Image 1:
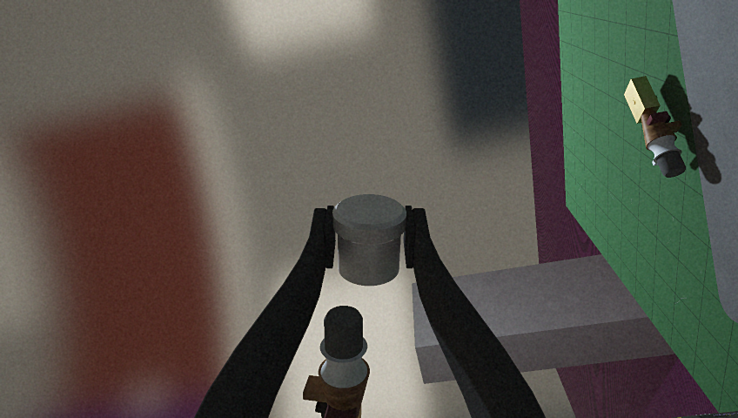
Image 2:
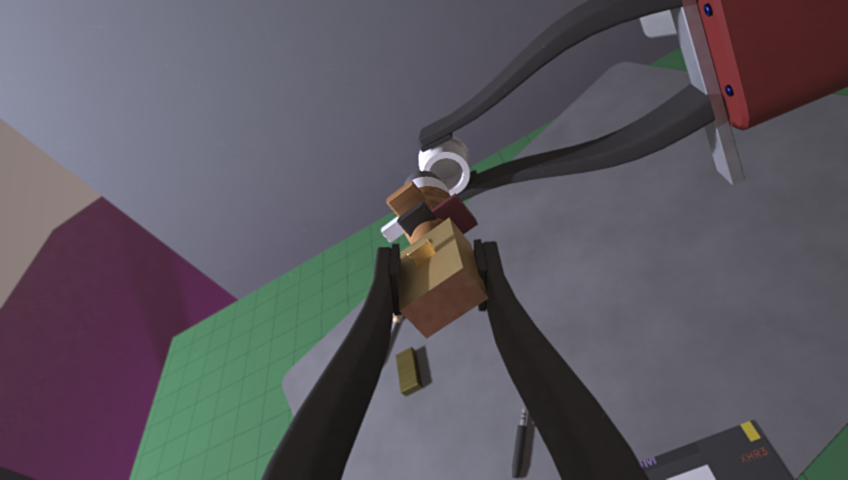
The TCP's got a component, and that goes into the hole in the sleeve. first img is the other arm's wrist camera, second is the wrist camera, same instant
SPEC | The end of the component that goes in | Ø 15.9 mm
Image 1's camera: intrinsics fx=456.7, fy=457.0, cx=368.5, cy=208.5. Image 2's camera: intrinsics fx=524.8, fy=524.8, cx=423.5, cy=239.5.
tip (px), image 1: (343, 315)
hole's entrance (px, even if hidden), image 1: (368, 267)
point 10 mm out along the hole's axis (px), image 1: (368, 290)
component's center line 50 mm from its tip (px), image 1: (344, 408)
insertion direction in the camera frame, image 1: [0.01, -0.89, -0.45]
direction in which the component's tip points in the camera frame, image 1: [0.01, -0.92, -0.39]
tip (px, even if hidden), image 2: (422, 187)
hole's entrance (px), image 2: (446, 174)
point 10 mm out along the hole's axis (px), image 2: (446, 182)
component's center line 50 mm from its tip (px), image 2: (432, 240)
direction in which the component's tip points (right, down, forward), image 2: [-0.07, -0.44, 0.90]
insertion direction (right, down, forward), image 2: [0.00, -0.47, 0.88]
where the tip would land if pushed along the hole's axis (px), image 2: (422, 164)
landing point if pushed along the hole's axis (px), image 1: (342, 256)
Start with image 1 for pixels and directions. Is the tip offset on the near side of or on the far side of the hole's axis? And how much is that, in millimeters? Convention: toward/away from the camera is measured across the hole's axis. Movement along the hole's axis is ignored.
far side, 7 mm
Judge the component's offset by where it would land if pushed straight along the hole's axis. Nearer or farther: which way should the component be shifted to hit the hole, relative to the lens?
Nearer
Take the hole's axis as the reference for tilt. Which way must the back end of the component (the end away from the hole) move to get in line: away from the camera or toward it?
Away from the camera
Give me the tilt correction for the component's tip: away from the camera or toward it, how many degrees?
Toward the camera, 4°
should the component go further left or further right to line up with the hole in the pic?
further right
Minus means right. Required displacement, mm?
-10 mm
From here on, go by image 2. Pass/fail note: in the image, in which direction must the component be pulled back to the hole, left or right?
Right
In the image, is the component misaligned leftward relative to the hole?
Yes
